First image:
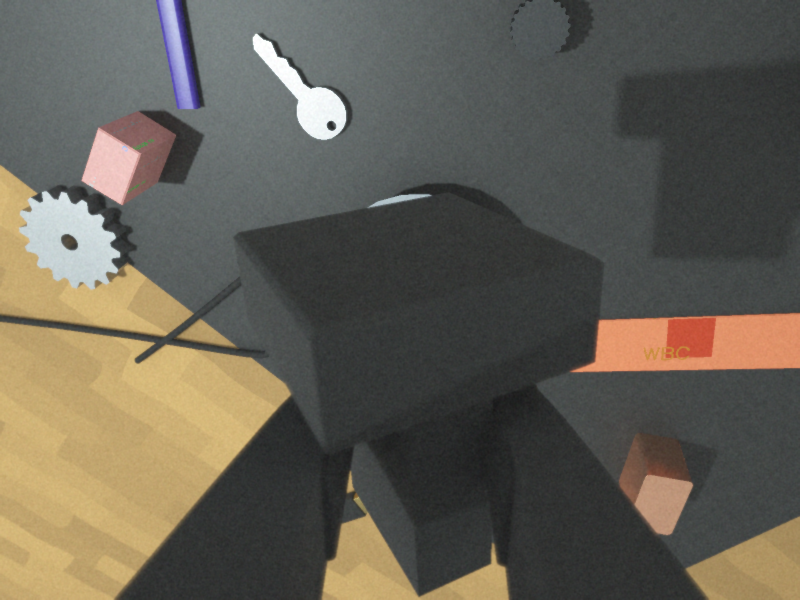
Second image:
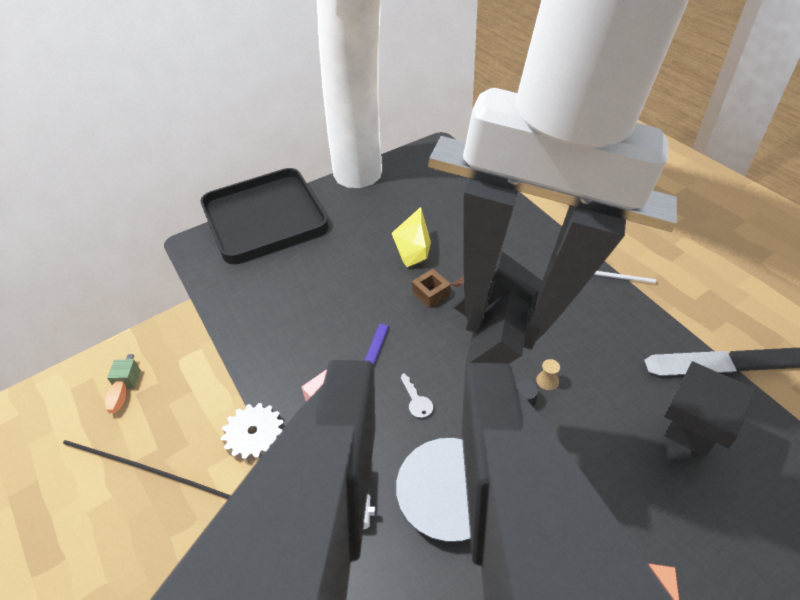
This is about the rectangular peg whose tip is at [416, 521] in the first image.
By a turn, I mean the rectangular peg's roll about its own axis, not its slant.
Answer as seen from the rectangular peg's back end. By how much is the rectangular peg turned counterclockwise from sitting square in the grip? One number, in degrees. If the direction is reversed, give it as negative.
28
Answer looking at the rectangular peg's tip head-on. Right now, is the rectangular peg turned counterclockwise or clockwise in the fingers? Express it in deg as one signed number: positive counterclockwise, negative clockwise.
-28
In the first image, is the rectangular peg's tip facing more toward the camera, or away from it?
Away
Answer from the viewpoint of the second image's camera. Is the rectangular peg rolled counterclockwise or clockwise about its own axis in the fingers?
Clockwise
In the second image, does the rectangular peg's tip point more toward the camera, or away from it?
Toward
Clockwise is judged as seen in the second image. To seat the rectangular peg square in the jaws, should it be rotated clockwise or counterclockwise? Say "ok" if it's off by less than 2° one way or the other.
Counterclockwise
